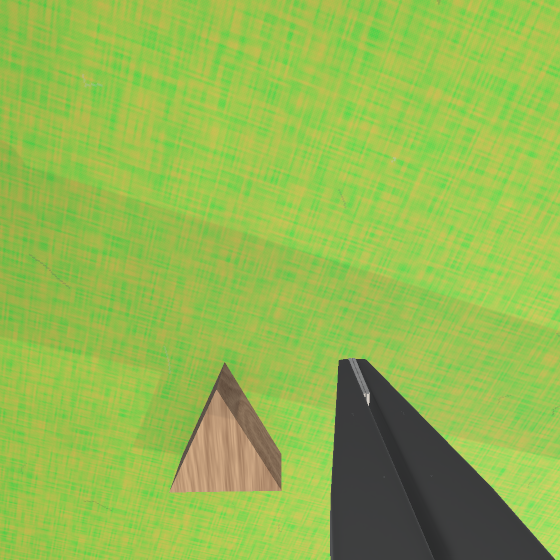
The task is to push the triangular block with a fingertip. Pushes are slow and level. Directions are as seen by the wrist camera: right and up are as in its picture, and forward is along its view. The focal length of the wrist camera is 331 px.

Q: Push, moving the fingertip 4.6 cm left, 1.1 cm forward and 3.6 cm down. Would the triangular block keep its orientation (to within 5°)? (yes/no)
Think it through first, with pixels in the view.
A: The push goes from [351, 364] to [230, 448].
In the view, it goes mostly left.
The center of mass is at [226, 441]. Projected to the push's height, it's at [224, 451].
The push's line passes through the center of mass.
Pushing left, through the center of mass, slides it with almost no turn.
Answer: yes
